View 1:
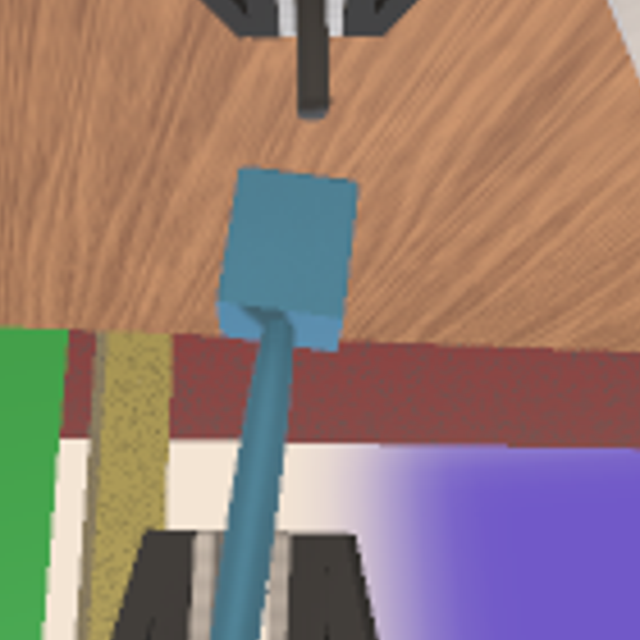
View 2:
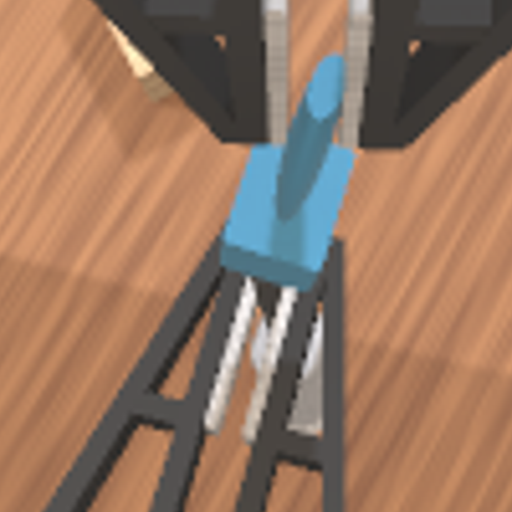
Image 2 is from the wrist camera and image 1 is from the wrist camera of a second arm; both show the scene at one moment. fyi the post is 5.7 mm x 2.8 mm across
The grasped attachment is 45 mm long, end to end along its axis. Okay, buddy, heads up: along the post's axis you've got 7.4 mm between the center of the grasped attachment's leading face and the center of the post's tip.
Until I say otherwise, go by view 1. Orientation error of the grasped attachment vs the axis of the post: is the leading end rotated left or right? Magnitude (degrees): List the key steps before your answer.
Leading end at (298, 196)
30 mm back along its center line: (246, 558)
If it were straight, that would be at (304, 562)
The difference has a component of 58.3 px left
At about 12.63 px/mm, that's 58.3 / 12.63 = 4.6 mm
Its back end leans asin(4.6 / 30) = 9° that way, so its leading end points right
Final answer: right, 9°

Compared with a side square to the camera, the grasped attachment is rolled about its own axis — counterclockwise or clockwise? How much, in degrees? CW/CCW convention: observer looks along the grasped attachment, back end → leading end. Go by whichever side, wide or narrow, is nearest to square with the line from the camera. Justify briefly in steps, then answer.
Across its leading end, its midline runs from (240, 189) to (355, 204)
Square to the camera, that would run from (240, 188) to (355, 205)
So it's rolled about 2° counterclockwise
Final answer: counterclockwise, 2°

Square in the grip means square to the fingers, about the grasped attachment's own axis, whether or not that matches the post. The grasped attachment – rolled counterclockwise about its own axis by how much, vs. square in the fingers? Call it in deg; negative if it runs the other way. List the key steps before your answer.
Across its leading end, its midline runs from (240, 189) to (355, 204)
Square in the fingers, that would run from (243, 194) to (354, 199)
So it's rolled about 15° clockwise
Final answer: -15

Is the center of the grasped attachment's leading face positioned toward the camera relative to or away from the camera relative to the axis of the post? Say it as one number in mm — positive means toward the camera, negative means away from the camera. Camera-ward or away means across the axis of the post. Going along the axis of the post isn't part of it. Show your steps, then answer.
View 1: leading end at (298, 196), post at (313, 109)
View 2: leading end at (280, 223), post at (265, 260)
Let g be the gap along the axis, d the offset away from view 1's camera, and s the offset to the right in view 1
s ≈ -1.6 mm
In view 1 it looks 7.9 mm out along the axis: 0.93 g + 0.37 d = 7.9
In view 2 it looks 3.5 mm out along the axis: 0.27 g + 0.83 d + 0.49 s = 3.5
Solving: g = 7.4 mm, d = 2.8 mm
Final answer: -2.8

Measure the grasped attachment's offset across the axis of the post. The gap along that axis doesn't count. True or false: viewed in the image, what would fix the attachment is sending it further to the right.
True

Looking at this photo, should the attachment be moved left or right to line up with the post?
It should be moved right.

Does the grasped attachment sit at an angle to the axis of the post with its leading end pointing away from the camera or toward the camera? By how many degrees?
away, 1°

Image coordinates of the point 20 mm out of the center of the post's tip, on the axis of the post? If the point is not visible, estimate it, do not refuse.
(319, 330)

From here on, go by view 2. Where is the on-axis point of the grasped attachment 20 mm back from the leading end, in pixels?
(297, 173)

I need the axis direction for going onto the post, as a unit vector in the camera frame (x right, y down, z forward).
[0.05, 0.38, 0.92]

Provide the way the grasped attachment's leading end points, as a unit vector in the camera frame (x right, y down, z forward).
[-0.10, 0.33, 0.94]

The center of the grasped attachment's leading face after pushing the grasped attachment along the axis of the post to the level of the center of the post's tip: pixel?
(284, 241)

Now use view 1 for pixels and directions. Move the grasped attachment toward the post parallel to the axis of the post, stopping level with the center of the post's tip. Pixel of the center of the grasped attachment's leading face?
(296, 120)
